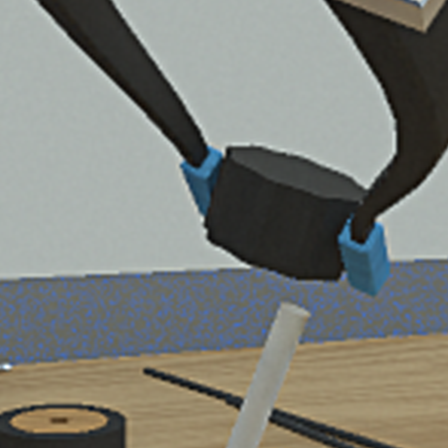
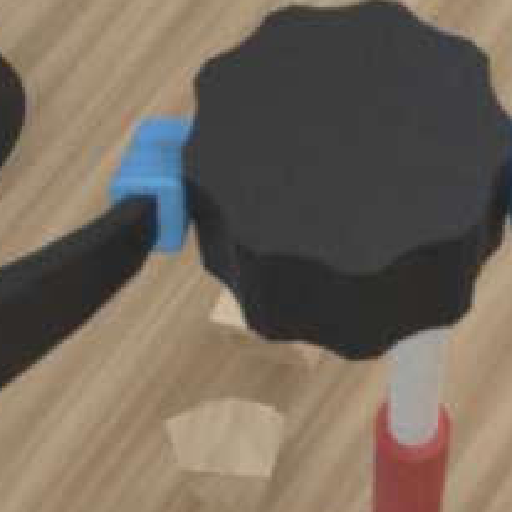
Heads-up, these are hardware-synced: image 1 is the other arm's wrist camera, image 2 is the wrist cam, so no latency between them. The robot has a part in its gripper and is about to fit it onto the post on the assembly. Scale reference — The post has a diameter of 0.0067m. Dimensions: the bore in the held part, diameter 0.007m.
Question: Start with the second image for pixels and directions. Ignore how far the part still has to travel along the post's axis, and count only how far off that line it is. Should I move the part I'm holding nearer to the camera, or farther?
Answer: I should move it farther.
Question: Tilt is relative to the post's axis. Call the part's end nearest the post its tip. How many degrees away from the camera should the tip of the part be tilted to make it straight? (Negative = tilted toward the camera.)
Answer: -3.6°
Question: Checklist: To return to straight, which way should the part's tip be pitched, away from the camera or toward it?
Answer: The tip should be pitched 3.6° toward the camera.
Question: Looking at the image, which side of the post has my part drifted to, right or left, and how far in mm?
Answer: Left, 9 mm
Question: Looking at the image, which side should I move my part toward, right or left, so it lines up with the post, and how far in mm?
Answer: Right, 9 mm
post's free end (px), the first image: (295, 309)
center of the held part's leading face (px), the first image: (273, 251)
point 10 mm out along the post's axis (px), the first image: (310, 268)
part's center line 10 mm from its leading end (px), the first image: (287, 209)
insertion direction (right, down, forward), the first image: [-0.33, 0.90, 0.28]
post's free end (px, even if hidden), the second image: (425, 258)
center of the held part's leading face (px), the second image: (349, 223)
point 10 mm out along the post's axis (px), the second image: (428, 208)
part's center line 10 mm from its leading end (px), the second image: (348, 173)
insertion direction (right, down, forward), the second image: [0.00, 0.62, 0.78]
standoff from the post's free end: 10 mm
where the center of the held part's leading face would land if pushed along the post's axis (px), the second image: (349, 274)
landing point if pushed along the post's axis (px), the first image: (257, 293)
